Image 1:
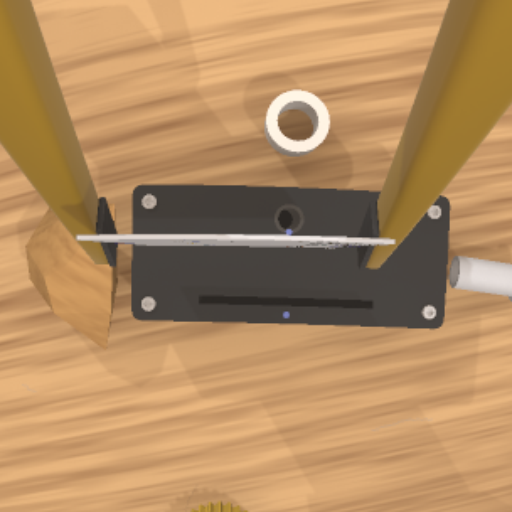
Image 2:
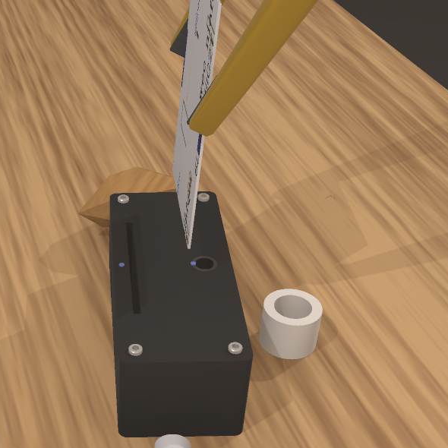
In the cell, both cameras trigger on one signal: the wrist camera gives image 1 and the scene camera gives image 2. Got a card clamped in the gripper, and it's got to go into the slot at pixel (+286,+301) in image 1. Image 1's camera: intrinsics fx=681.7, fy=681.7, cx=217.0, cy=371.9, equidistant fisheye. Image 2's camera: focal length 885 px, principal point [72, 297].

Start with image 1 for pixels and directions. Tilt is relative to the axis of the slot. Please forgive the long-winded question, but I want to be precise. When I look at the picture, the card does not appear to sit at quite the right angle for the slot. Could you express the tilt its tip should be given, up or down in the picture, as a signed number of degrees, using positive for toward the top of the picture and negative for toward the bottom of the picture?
+2.7°

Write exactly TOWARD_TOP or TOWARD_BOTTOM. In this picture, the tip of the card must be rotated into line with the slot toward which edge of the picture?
TOWARD_TOP

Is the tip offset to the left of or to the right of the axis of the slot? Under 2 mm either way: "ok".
left

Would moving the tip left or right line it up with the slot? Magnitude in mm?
15 mm right

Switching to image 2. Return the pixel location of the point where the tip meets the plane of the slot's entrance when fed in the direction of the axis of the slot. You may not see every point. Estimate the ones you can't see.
[178, 239]

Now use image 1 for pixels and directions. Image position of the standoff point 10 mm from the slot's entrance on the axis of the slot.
[289, 305]

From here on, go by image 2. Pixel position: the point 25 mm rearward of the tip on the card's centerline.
[187, 147]

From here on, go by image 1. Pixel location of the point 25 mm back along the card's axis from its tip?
[238, 243]

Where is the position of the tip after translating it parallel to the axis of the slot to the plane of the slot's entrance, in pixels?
[239, 243]

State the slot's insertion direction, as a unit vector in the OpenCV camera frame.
[0.03, -0.22, 0.98]

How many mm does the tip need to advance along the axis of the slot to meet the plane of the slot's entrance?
15 mm

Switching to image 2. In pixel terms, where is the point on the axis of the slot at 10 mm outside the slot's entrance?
[133, 242]

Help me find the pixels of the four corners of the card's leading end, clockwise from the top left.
[172, 172], [174, 172], [189, 247], [187, 246]

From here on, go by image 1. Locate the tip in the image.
[239, 244]

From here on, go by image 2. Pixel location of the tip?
[180, 207]

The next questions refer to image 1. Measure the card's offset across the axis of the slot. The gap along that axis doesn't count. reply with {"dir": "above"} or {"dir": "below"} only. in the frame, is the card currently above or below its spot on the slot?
{"dir": "above"}

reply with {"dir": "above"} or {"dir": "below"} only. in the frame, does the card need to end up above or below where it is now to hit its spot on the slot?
{"dir": "below"}

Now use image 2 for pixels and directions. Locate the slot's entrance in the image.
[132, 265]
